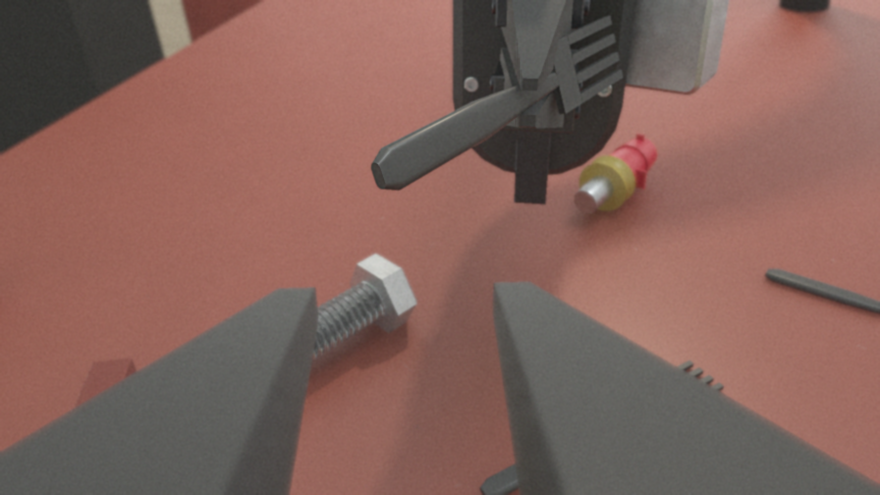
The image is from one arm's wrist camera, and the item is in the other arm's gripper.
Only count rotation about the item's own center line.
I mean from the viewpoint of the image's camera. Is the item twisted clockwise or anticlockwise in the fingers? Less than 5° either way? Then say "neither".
Anticlockwise

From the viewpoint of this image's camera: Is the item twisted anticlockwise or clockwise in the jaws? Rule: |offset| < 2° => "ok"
Anticlockwise

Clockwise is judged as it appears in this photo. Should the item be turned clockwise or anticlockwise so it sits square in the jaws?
Clockwise

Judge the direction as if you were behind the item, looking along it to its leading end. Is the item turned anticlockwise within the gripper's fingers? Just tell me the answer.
No
